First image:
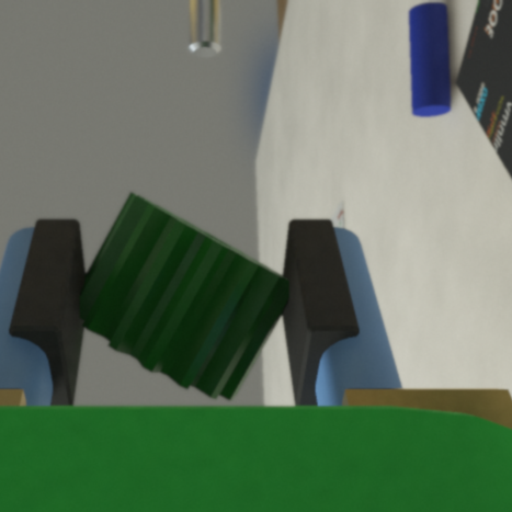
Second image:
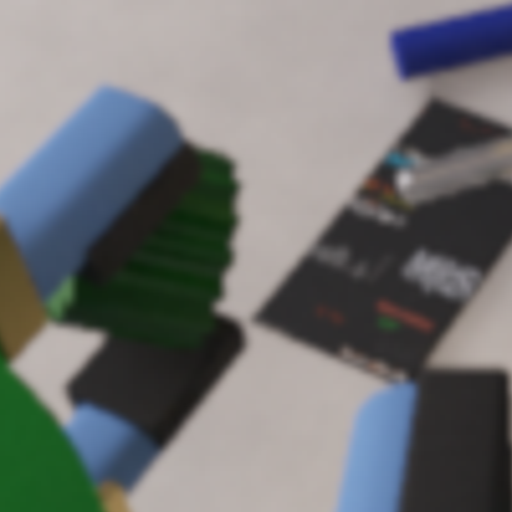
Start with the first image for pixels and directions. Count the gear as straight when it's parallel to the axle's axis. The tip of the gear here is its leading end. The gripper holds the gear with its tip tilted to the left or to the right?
The tip is tilted to the right.

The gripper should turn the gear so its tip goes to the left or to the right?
So the tip goes to the left.

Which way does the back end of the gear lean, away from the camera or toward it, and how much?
Away from the camera, 12 degrees.

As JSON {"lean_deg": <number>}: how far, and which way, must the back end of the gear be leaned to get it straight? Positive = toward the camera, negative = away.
{"lean_deg": 12}

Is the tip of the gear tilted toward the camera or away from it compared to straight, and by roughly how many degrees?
Toward the camera, 12°

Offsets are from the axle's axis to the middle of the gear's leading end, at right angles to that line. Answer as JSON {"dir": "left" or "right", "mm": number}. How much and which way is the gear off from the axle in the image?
{"dir": "right", "mm": 1.5}

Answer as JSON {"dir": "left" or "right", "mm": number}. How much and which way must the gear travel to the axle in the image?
{"dir": "left", "mm": 1.5}

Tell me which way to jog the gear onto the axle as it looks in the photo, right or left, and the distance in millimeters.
Left, 1.5 millimeters
